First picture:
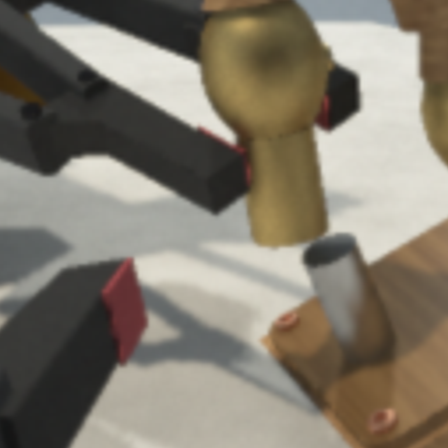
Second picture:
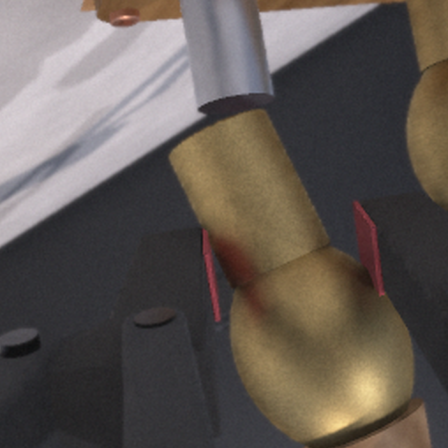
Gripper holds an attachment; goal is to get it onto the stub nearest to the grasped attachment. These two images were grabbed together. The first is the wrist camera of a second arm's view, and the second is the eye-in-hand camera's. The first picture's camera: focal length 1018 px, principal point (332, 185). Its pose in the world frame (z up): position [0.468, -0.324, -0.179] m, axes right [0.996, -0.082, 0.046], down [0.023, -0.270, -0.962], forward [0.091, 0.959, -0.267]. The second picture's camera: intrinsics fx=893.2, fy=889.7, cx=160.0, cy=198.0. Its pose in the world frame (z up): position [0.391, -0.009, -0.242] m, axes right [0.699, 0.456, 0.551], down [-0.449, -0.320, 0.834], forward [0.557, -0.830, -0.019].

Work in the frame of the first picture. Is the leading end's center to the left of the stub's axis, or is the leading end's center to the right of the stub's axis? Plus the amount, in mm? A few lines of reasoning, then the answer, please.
Leading end at (291, 234), stub at (328, 249)
Gap along the axis ≈ 5.4 mm
Pushed straight on, it lands at (300, 255)
Its miss has a component of 28.5 px to the left
Scale that way ≈ 4.67 px/mm
Offset = 28.5 / 4.67 = 6.1 mm
=> left, 6.1 mm
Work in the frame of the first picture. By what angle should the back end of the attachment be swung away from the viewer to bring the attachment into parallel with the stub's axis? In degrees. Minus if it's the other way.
-9
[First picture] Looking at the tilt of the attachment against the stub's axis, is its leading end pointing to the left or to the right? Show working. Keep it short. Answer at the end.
Leading end at (291, 234)
30 mm back along its center line: (268, 97)
If it were straight, that would be at (236, 112)
The difference has a component of 35.5 px to the right
At about 4.92 px/mm, that's 35.5 / 4.92 = 7.2 mm
Its back end leans asin(7.2 / 30) = 14° that way, so its leading end points to the left
=> left
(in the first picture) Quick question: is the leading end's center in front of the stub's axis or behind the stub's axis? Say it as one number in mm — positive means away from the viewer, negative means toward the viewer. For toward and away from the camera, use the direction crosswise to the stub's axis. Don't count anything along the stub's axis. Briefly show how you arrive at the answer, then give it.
The first picture: leading end at (291, 234), stub at (328, 249)
The second picture: leading end at (216, 133), stub at (235, 104)
Let g be the gap along the axis, d the offset away from the first picture's camera, and s the offset to the right in the first picture
s ≈ -6.1 mm
In the first picture it looks 6.1 mm out along the axis: 0.89 g + 0.46 d + 0.01 s = 6.1
In the second picture it looks 4.1 mm out along the axis: 0.98 g - 0.18 d + 0.11 s = 4.1
Solving: g = 5.4 mm, d = 2.9 mm
=> 2.9
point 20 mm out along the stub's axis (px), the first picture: (294, 170)
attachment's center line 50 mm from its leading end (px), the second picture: (361, 429)
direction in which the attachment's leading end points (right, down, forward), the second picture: [-0.42, -0.89, 0.15]
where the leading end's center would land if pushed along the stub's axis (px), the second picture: (211, 100)
